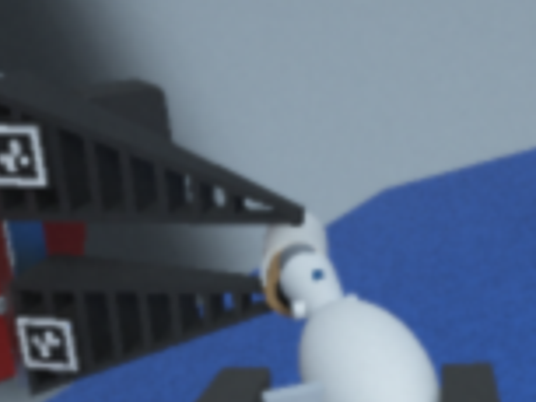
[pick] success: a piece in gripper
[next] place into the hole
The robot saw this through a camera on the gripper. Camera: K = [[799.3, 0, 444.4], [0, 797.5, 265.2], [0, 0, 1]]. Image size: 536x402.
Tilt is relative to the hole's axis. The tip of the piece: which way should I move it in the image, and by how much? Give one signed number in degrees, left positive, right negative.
-12°

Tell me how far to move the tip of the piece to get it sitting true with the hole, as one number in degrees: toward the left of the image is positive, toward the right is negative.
-12°

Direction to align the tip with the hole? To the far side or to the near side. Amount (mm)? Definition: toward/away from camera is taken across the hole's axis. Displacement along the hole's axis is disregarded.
11.0 mm to the far side

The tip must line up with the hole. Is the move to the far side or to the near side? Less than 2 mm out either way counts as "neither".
Far side

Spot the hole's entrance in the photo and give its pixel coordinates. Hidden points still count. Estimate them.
x=295, y=291

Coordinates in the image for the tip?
x=297, y=260

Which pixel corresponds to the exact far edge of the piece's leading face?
x=297, y=278

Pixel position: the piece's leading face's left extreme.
x=278, y=261

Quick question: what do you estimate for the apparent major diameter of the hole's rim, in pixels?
42

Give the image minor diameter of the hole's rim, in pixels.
38

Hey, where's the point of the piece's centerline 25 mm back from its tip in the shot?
x=322, y=303

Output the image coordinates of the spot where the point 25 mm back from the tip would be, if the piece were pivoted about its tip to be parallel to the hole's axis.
x=297, y=305

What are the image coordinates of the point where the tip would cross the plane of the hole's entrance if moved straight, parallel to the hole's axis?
x=297, y=248
